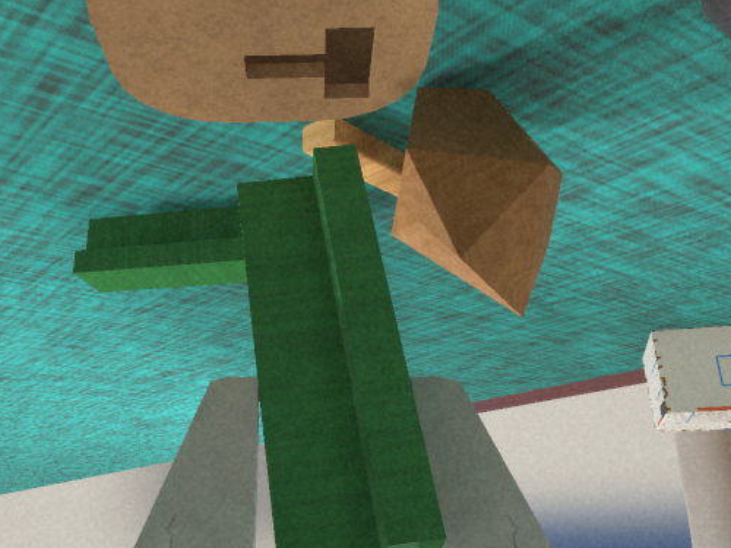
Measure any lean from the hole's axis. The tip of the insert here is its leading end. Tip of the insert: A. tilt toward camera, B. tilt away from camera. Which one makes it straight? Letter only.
A

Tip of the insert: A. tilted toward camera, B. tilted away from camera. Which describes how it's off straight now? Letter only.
B

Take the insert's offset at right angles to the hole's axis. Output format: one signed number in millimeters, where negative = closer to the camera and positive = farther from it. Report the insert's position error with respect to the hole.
15

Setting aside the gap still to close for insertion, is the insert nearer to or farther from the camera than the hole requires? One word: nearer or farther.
farther

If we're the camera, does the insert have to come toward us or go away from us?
toward us

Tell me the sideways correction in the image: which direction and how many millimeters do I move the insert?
Right, 3 mm

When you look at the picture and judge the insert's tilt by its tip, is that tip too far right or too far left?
The tip is too far left.
